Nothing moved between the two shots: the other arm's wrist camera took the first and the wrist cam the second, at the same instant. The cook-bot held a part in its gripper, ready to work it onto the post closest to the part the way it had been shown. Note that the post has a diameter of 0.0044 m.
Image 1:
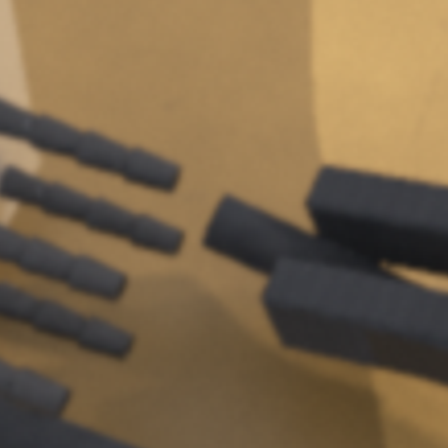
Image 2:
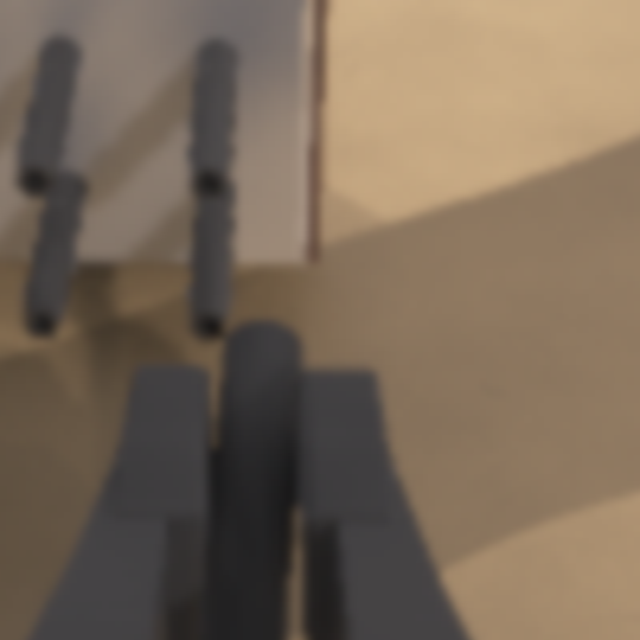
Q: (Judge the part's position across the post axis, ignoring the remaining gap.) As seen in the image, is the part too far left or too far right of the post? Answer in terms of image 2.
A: Too far right
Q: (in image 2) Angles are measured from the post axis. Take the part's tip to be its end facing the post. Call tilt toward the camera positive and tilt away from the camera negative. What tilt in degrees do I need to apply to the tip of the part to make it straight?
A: -7°
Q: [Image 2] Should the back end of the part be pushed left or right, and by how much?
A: Right, 2°
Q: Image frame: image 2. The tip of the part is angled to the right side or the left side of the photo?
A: It is angled to the right side.
